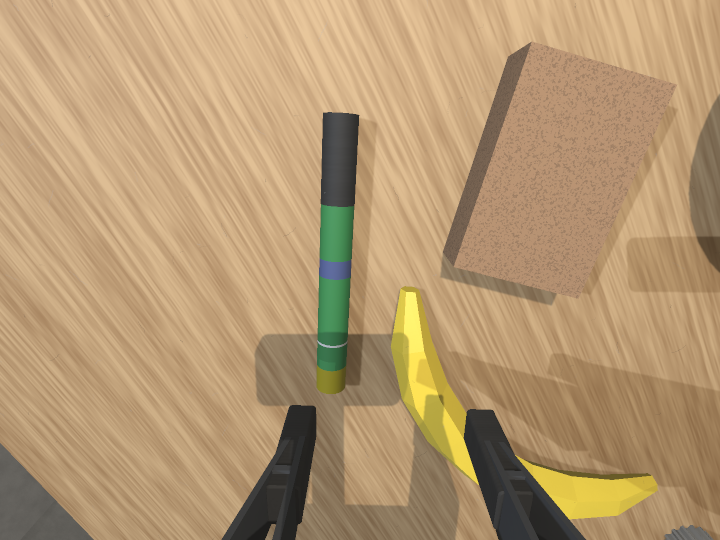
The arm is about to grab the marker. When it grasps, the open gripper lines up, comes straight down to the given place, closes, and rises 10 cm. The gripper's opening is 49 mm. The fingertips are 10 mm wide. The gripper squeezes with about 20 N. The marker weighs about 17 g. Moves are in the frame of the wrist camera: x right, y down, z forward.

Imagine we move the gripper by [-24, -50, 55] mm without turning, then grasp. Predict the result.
The fingers miss it, and close on air.

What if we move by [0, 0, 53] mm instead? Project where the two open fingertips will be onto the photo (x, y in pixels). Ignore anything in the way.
[329, 377] and [434, 379]

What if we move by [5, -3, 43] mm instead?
[338, 376] and [449, 379]
